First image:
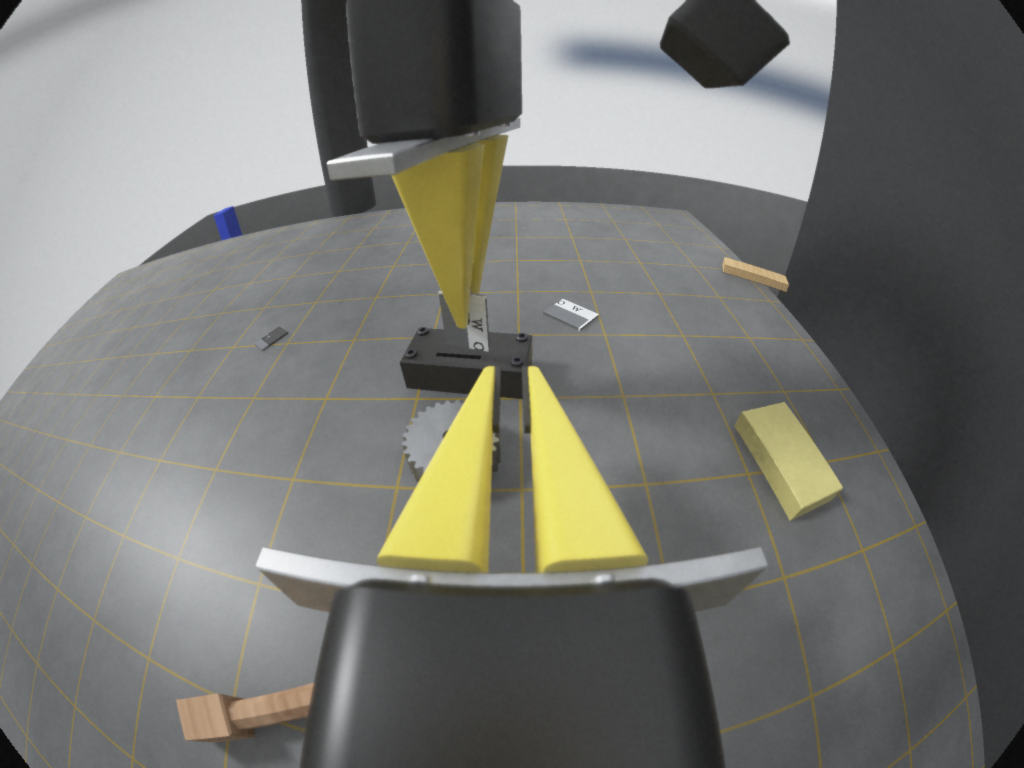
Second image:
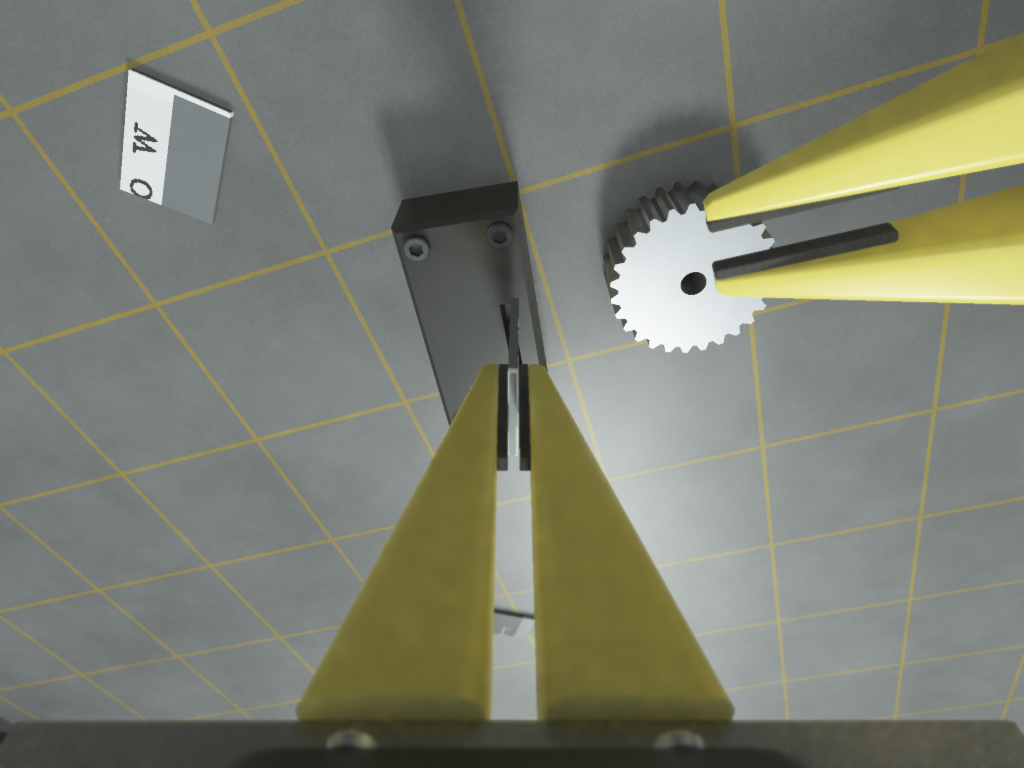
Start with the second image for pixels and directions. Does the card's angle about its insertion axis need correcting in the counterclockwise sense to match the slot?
Yes.

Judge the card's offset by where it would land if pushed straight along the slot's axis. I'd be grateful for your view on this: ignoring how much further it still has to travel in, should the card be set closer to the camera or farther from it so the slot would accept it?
farther

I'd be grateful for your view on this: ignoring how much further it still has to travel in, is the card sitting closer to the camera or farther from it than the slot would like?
closer
